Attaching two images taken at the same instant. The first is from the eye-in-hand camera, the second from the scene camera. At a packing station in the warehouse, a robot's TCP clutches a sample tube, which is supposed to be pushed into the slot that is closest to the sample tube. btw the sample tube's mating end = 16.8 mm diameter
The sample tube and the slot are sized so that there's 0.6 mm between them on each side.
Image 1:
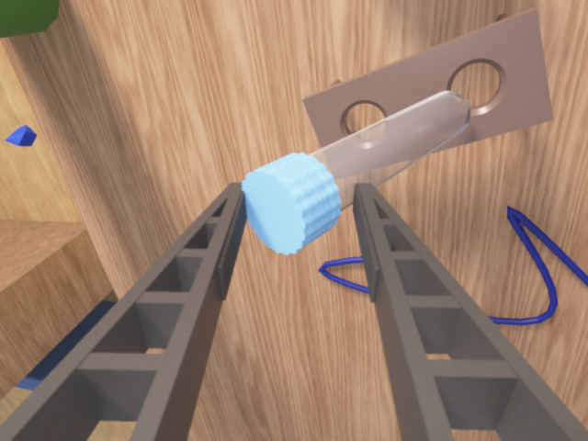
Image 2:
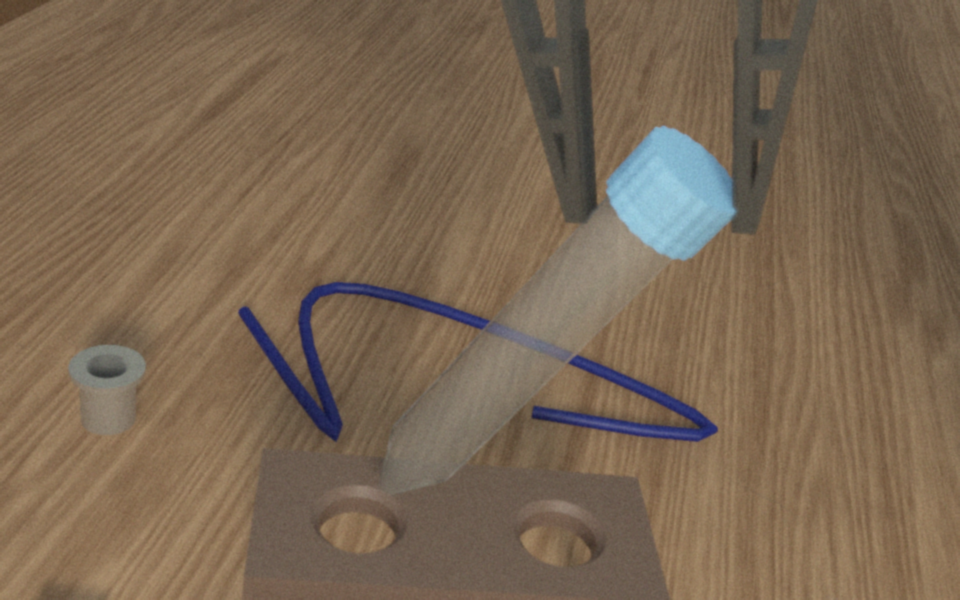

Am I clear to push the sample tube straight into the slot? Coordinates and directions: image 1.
No. Swing the sample tube's rear end 27 degrees right and 2 degrees toward the top of the picture, pivoting on its tip. Shift the sample tube 3.7 mm right and 5.0 mm toward the top of the picture. Then push it straight in.
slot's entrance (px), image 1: [476, 88]
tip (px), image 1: [464, 104]
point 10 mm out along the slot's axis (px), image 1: [478, 94]
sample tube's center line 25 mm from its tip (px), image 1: [434, 121]
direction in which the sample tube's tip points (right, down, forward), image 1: [0.68, -0.42, 0.60]
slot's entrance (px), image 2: [359, 518]
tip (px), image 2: [386, 487]
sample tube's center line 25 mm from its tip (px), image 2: [448, 424]
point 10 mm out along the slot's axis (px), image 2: [364, 484]
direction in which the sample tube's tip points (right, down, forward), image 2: [-0.57, 0.62, 0.54]
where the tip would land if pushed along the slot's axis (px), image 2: [383, 510]
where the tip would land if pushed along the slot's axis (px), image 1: [463, 100]
